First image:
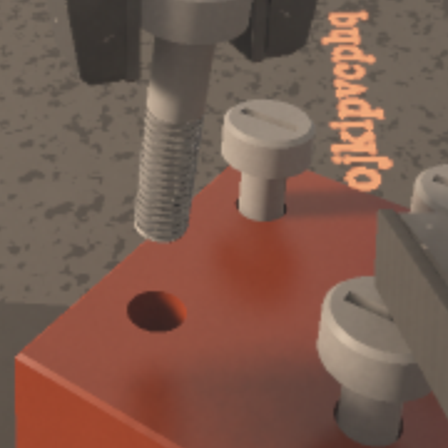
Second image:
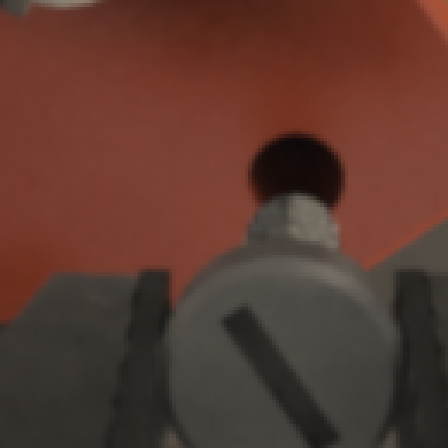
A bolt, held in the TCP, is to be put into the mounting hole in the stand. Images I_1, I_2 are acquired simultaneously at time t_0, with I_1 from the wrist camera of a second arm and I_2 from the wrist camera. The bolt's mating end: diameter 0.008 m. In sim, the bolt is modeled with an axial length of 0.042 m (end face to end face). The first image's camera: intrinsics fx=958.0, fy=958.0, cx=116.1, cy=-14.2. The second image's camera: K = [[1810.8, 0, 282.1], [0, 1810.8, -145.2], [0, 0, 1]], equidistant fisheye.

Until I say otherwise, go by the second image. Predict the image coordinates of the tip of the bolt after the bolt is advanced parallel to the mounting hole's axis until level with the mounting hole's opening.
(293, 188)
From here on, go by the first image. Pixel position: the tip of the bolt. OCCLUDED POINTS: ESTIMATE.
(160, 224)
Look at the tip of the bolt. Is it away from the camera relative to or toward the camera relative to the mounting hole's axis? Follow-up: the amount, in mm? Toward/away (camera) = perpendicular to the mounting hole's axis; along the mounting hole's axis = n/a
away, 0.9 mm
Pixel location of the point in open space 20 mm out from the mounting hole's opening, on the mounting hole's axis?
(162, 197)
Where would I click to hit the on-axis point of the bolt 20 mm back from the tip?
(175, 111)
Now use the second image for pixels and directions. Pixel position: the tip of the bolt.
(292, 240)
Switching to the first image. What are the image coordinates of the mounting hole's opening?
(156, 311)
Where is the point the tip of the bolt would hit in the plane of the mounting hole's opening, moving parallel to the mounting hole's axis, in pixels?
(156, 306)
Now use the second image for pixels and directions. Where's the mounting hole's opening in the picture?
(296, 179)
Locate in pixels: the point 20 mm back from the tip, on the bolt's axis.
(287, 296)
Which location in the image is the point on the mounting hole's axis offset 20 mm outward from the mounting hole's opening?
(295, 251)
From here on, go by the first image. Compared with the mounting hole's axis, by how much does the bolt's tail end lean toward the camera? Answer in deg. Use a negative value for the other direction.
6
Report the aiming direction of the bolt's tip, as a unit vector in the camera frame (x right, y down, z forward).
[-0.08, 0.87, 0.49]
